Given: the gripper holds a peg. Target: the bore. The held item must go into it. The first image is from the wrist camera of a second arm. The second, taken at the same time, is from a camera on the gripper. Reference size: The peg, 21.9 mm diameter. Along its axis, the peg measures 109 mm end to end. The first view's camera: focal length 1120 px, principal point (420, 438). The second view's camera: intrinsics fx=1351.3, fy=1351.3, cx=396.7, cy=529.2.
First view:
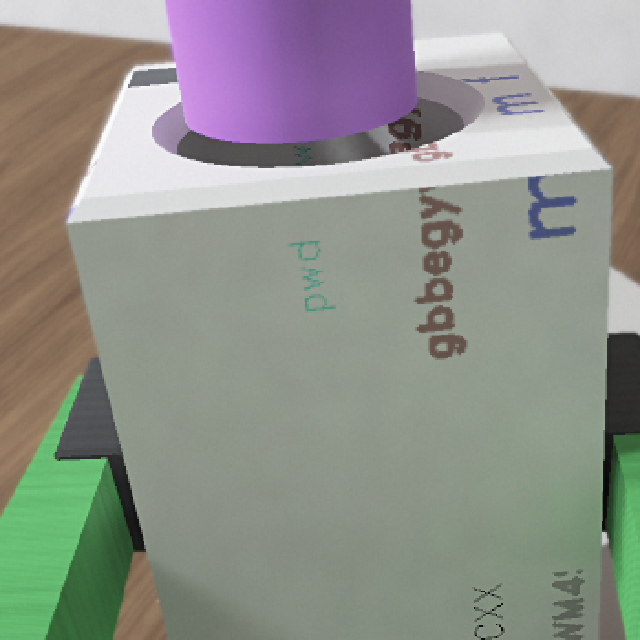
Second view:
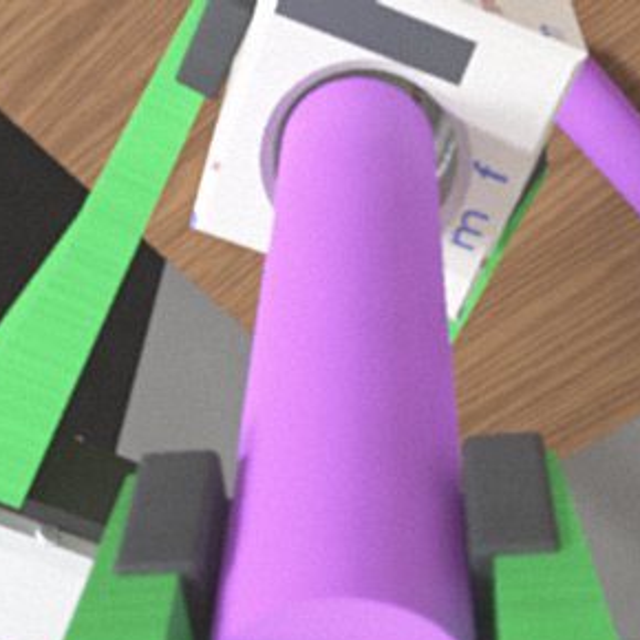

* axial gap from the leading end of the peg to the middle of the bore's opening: 0 mm
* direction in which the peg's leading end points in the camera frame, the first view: [0.06, 0.84, 0.53]

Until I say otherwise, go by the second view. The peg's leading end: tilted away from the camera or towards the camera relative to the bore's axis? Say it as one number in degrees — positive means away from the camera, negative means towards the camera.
0

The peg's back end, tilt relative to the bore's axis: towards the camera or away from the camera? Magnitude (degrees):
0 deg
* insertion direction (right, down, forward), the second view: [0.00, -0.62, 0.78]
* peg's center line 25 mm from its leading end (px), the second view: (356, 231)
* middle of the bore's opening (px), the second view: (365, 165)
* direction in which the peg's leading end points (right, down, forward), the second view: [-0.01, -0.62, 0.79]
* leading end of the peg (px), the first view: (301, 106)
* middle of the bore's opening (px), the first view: (318, 111)
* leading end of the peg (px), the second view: (359, 154)
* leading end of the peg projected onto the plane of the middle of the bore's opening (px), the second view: (359, 153)

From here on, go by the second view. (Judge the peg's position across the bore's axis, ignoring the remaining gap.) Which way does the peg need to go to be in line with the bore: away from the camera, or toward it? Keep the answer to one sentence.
It needs to go away from the camera.

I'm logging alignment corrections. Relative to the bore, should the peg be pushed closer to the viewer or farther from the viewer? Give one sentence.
It should be pushed farther from the viewer.

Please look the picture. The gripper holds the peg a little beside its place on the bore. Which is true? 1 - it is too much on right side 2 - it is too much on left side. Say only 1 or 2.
2

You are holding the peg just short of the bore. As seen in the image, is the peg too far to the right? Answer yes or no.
No
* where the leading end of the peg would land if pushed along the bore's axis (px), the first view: (302, 109)
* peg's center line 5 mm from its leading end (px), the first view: (295, 52)
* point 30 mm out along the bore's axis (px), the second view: (361, 262)

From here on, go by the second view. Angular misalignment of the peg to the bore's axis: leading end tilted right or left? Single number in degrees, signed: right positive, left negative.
0

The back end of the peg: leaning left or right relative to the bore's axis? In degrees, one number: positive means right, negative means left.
0

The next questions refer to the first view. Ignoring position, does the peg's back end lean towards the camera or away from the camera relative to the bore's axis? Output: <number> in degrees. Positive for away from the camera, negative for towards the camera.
0

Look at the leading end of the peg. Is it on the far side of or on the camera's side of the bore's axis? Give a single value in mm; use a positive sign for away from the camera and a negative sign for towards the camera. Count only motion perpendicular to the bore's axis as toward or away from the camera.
1

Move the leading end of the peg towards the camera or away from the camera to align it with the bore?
towards
